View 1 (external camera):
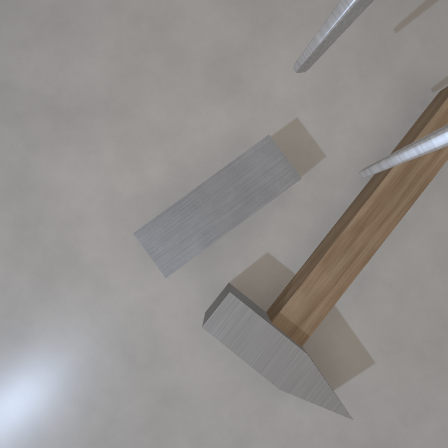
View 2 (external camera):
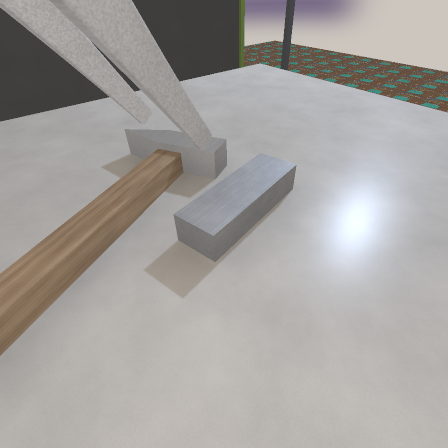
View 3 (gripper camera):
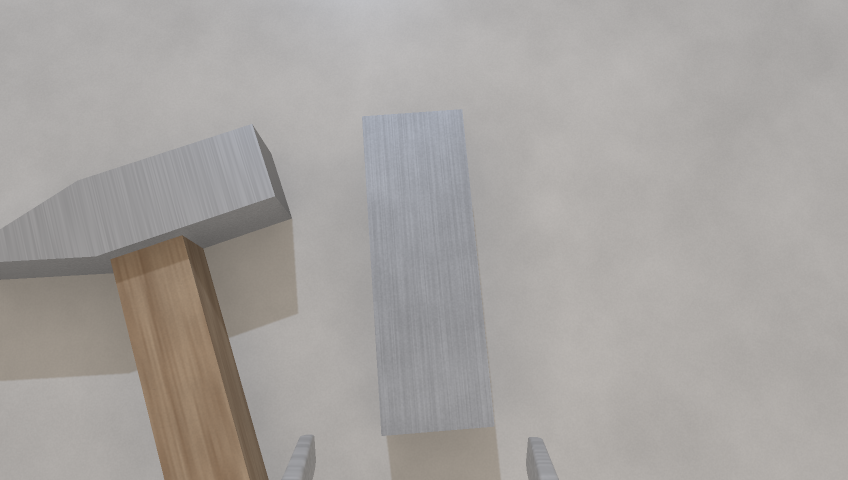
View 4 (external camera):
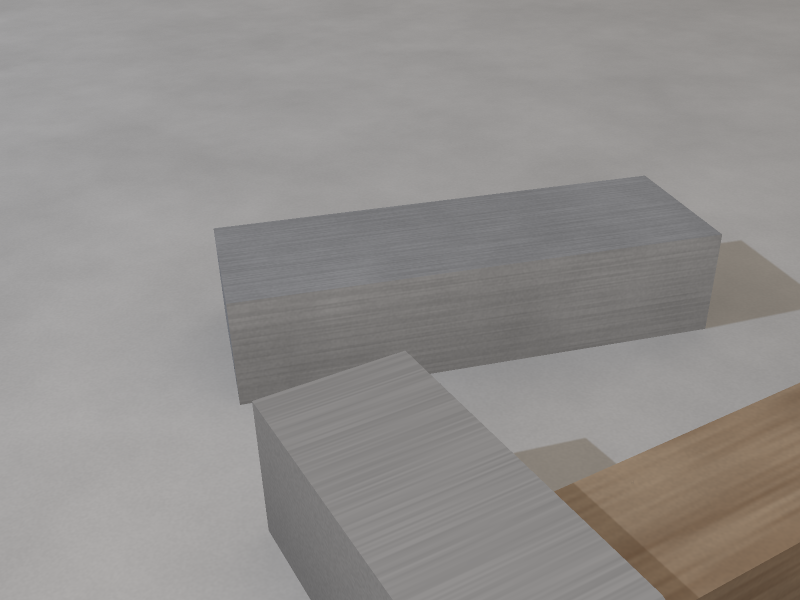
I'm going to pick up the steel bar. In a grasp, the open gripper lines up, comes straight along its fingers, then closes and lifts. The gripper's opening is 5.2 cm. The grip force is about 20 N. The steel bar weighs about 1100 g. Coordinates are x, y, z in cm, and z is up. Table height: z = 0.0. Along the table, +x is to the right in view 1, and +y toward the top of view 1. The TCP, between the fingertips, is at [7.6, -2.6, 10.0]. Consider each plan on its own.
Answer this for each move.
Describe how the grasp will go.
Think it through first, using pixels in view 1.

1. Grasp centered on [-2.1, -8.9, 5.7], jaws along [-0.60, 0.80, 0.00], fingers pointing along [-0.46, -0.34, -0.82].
Open fingertips: [119, 219] and [169, 287]
Their height above the table: 5.7 cm
Way in: clear.
Between the pads: nothing. They close 4.6 cm to the side of it.
Answer: The fingers miss it, and close on air.

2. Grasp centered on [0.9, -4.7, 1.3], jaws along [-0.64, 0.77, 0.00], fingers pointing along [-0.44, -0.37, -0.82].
Open fingertips: [180, 170] and [221, 220]
Their height above the table: 1.3 cm
Way in: a finger hits the steel bar at [239, 207].
Answer: A finger hits the steel bar on the way in.

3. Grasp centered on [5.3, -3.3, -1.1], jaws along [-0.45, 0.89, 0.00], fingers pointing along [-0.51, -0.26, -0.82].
Open fingertips: [239, 157] and [265, 208]
Their height above the table: -1.1 cm
Way in: a finger hits the table at [251, 145].
Answer: A finger hits the table on the way in.
